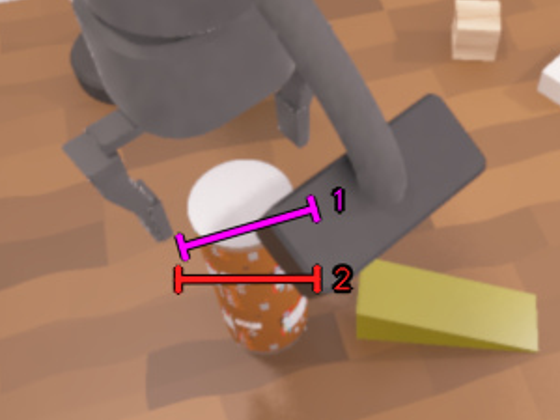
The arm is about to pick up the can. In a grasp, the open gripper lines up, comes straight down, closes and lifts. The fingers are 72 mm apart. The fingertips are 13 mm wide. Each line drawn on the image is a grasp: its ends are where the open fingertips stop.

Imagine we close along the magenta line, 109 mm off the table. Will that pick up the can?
Yes.
